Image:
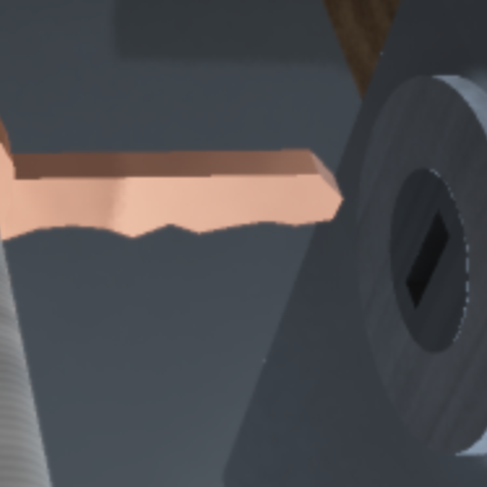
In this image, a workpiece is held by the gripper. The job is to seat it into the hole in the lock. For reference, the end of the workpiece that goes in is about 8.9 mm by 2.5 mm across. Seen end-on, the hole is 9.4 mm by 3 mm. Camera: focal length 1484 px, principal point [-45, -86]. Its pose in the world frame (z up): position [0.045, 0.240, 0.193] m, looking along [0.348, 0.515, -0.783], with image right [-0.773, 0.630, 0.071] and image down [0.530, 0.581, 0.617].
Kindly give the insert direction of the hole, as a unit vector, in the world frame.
[-0.71, 0.71, 0.00]

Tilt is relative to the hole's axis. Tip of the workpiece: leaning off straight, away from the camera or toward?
Away

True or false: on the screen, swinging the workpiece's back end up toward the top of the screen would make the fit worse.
False

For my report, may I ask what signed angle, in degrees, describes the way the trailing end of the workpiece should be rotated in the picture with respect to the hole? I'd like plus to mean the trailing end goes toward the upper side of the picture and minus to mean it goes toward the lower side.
+2°

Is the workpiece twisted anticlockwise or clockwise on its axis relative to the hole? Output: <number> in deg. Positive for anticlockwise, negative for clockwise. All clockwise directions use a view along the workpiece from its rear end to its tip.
-3

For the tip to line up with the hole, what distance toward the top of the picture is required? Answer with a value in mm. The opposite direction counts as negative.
-5.0

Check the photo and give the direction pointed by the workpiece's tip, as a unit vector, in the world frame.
[-0.68, 0.73, -0.07]

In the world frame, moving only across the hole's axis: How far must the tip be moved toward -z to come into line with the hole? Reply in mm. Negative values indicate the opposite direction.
-3.2
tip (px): [332, 196]
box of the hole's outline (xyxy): [405, 207, 450, 310]
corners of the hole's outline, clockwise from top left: [438, 207], [450, 236], [416, 310], [405, 281]
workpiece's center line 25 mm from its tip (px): [36, 202]
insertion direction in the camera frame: [0.99, 0.03, 0.12]
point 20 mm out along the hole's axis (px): [191, 257]

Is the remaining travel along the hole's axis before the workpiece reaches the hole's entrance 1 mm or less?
no
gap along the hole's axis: 8.3 mm
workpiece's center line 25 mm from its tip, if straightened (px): [31, 193]
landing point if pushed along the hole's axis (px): [428, 197]
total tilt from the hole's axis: 4°
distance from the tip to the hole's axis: 5.1 mm
